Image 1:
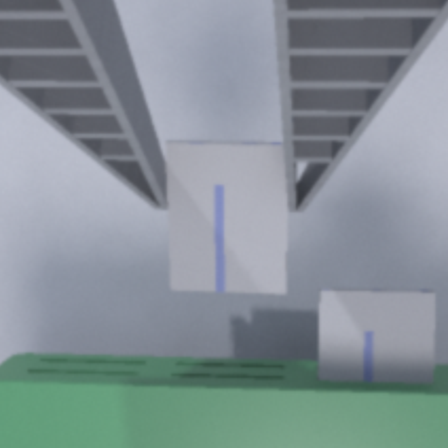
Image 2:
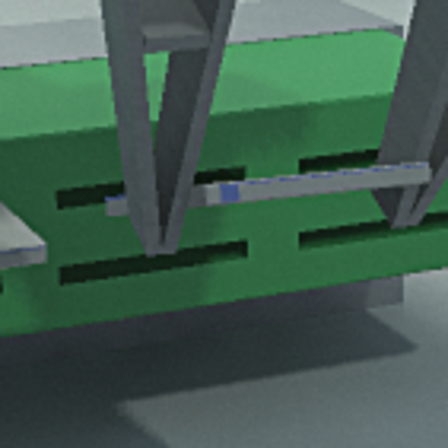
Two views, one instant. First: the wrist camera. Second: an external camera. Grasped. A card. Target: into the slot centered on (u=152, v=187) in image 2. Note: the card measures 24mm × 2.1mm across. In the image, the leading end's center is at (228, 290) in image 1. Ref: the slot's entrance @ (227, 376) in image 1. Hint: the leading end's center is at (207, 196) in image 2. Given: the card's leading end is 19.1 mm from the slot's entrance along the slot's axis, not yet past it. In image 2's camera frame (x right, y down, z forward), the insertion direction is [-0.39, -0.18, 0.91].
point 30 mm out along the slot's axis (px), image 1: (228, 236)
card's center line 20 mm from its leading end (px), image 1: (227, 200)
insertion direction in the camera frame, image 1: [-0.01, 1.00, 0.07]
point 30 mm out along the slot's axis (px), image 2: (249, 256)
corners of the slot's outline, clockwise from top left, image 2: (55, 190), (245, 165), (246, 184), (56, 209)
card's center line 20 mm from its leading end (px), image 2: (275, 188)
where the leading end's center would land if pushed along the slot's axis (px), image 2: (149, 156)
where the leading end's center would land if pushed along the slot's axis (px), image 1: (227, 381)
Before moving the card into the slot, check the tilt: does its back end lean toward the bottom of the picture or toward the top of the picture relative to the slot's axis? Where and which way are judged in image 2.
up
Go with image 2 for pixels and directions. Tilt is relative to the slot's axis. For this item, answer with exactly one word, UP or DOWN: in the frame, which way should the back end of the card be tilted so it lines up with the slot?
DOWN
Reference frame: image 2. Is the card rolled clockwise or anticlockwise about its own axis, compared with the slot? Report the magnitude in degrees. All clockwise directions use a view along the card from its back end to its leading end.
2° clockwise
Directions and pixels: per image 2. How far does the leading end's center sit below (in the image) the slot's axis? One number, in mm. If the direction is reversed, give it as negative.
-3.9
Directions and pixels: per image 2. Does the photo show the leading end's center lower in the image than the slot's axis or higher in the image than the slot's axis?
higher
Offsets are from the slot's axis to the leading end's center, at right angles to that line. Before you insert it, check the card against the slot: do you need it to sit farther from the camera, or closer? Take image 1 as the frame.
Farther
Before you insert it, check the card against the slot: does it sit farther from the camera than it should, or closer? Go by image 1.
Closer
